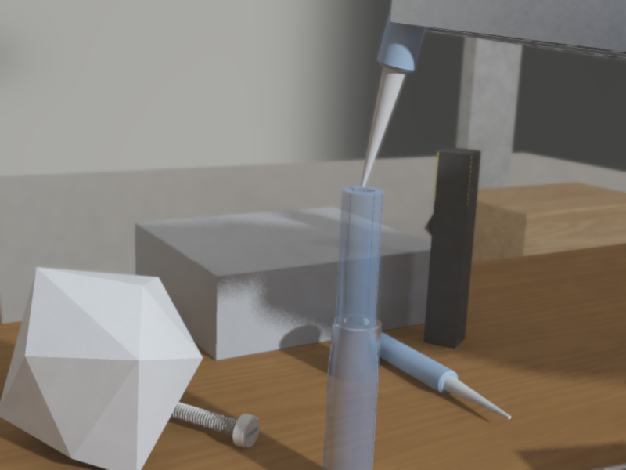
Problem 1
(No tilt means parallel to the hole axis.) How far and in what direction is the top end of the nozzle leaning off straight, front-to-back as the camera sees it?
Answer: 7° toward the camera
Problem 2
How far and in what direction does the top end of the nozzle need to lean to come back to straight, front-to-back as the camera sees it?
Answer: 7° away from the camera
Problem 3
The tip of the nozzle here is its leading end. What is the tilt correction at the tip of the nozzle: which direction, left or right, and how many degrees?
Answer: Right, 12°
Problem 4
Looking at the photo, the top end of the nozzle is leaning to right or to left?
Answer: right
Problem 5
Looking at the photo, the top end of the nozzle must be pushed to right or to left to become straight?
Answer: left
